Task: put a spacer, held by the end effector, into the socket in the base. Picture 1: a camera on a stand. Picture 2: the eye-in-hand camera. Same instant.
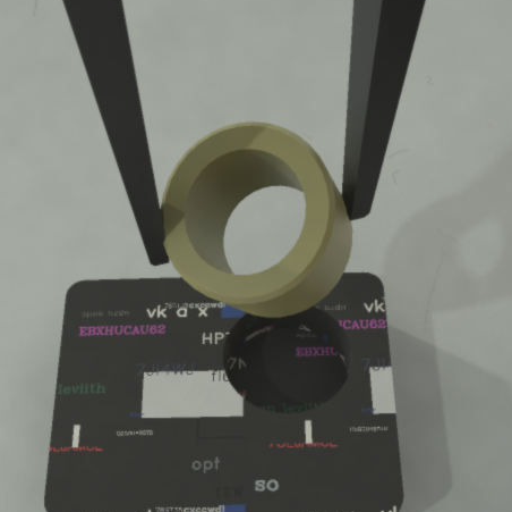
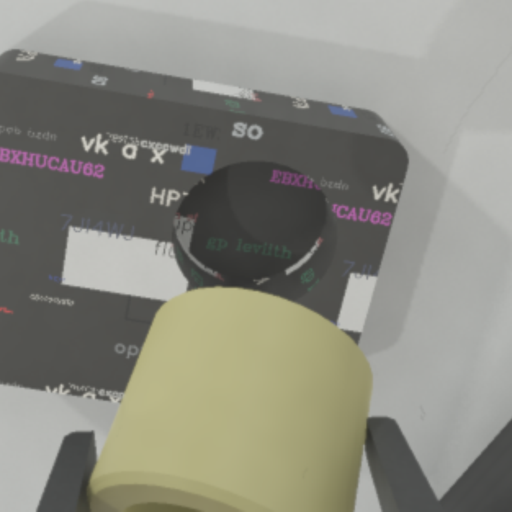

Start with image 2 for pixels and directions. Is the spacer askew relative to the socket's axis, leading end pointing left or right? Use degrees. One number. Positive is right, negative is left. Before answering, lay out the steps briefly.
Leading end at (259,359)
20 mm back along its center line: (221,496)
If it were straight, that would be at (272,459)
The difference has a component of 57.8 px left
At about 8.2 px/mm, that's 57.8 / 8.2 = 7.0 mm
Its tail end leans asin(7.0 / 20) = 20° that way, so its leading end points right
Final answer: 20
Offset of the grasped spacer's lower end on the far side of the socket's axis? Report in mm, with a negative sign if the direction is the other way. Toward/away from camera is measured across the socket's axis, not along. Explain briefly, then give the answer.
Image 2: leading end at (259,359), socket at (254,238)
Image 1: leading end at (274,239), socket at (287,355)
Let g be the gap along the axis, d the offset away from image 2's camera, and s the offset to the right in image 2
s ≈ -2.2 mm
In image 2 it looks 17.0 mm out along the axis: 0.45 g + 0.89 d + 0.01 s = 17.0
In image 1 it looks 23.8 mm out along the axis: 0.51 g - 0.8 d + 0.33 s = 23.8
Solving: g = 43.6 mm, d = -2.9 mm
Final answer: -2.9
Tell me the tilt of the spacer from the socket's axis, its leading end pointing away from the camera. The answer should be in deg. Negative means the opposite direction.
-22
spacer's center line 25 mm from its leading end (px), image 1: (245,213)
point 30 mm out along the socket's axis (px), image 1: (289,286)
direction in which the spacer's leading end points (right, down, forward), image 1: [0.27, -0.02, 0.96]
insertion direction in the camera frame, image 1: [0.06, 0.44, 0.90]
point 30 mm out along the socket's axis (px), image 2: (268,321)
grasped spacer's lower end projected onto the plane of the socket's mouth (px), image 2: (241,226)
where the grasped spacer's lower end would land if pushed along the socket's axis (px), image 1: (274,348)
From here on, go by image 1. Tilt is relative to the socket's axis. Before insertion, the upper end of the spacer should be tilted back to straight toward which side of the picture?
Right
